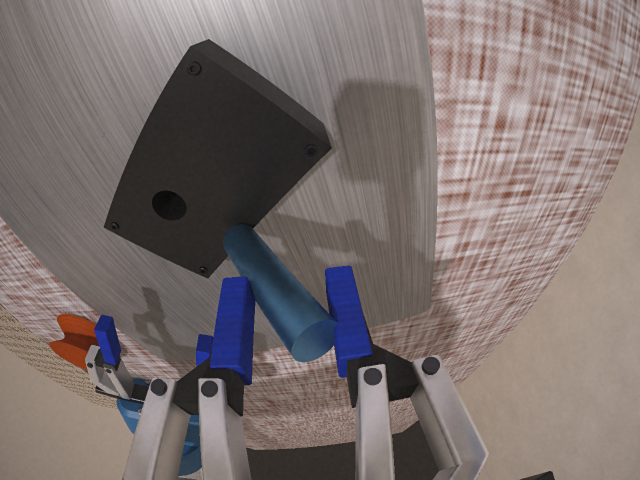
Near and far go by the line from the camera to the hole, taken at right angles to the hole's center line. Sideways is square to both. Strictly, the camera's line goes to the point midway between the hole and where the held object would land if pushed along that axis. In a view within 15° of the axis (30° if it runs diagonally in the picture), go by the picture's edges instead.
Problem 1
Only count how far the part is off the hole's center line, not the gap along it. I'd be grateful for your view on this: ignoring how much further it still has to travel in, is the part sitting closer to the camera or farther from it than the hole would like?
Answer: farther
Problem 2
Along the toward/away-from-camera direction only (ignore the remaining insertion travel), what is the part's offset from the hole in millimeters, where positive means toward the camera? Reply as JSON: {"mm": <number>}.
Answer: {"mm": -3.7}
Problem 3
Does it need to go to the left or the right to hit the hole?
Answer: left
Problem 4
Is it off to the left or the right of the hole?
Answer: right
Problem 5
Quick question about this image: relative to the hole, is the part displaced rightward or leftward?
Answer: It's displaced rightward.
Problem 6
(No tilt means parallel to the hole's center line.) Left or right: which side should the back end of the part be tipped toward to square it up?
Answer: Left
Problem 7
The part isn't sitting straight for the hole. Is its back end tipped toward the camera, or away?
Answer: Toward
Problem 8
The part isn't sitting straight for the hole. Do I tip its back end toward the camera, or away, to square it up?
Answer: Away
